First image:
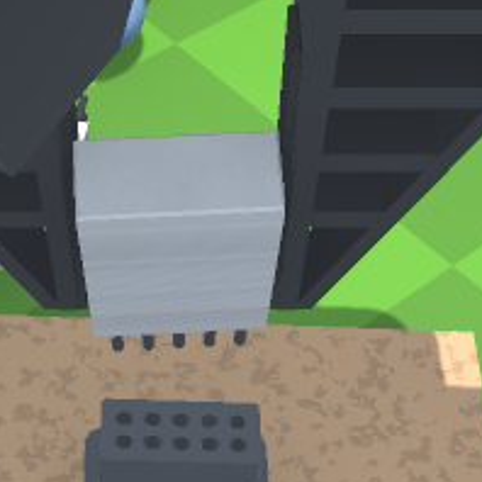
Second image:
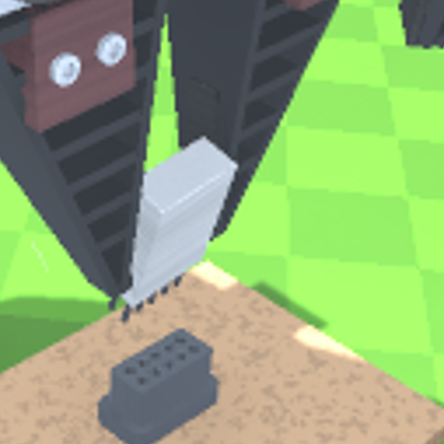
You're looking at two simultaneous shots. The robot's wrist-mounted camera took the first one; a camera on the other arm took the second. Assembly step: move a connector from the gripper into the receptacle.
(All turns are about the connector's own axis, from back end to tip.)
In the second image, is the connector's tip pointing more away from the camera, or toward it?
Away
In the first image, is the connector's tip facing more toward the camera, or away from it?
Away
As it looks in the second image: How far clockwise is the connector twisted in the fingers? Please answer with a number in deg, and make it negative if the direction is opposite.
-3
